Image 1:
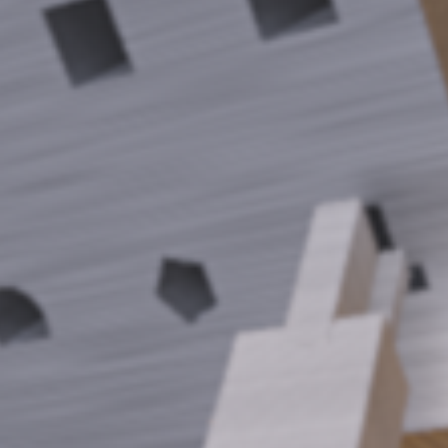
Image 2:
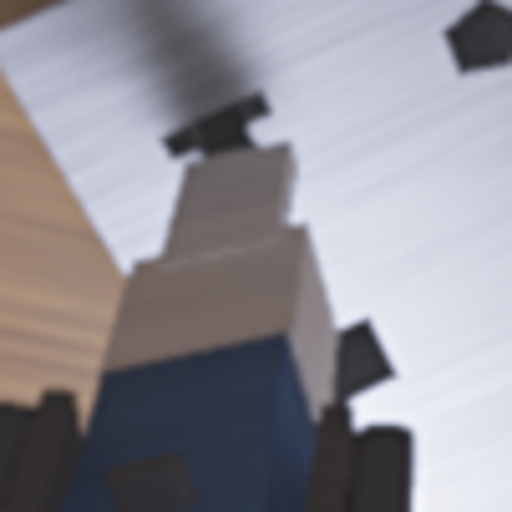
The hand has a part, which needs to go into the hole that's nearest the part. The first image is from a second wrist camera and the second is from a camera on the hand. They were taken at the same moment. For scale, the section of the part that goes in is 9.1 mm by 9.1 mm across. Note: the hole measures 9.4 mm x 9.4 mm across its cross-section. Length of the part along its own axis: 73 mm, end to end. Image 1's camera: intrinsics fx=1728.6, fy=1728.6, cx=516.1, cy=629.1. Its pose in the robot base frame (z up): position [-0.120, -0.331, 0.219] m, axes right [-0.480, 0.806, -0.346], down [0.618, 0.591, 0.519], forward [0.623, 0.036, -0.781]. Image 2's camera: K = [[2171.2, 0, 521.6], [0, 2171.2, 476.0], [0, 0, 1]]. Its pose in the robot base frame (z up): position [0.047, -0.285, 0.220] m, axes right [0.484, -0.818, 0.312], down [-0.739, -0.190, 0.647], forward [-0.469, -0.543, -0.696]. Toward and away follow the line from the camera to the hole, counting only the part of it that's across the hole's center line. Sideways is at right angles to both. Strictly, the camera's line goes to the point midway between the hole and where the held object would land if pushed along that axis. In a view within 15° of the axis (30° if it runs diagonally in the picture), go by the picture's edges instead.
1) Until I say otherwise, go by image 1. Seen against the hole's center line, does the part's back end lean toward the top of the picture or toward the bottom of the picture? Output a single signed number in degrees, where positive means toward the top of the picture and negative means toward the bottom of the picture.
-21
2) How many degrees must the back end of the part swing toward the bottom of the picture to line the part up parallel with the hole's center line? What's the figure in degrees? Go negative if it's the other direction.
-21
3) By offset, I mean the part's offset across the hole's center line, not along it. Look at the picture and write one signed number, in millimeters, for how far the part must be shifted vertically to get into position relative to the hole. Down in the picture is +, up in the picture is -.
+2.3 mm
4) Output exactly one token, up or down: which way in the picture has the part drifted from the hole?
up
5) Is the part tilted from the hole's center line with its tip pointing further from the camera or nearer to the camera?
further
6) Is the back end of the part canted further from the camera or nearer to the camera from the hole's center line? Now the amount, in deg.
2° nearer
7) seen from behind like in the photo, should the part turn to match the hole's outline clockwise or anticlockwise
anticlockwise
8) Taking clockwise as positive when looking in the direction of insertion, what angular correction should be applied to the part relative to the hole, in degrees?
-8°
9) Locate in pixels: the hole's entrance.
(375, 252)
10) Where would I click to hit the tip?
(352, 239)
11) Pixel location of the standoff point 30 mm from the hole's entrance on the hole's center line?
(231, 374)
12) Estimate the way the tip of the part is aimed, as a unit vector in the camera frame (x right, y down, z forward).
[0.07, -0.74, 0.67]
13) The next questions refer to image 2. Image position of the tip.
(253, 199)
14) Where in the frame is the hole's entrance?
(232, 156)
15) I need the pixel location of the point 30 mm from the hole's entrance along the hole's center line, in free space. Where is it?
(322, 378)
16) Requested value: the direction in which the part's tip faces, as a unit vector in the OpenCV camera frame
[-0.04, -0.48, 0.87]
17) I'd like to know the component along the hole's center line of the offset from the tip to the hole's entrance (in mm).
3.2
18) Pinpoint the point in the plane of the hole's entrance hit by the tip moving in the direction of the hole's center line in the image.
(245, 177)
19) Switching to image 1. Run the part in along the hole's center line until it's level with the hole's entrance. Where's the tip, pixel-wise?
(366, 228)
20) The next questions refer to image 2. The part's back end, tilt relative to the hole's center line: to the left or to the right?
left
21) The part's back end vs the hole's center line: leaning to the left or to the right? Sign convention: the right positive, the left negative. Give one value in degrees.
-12
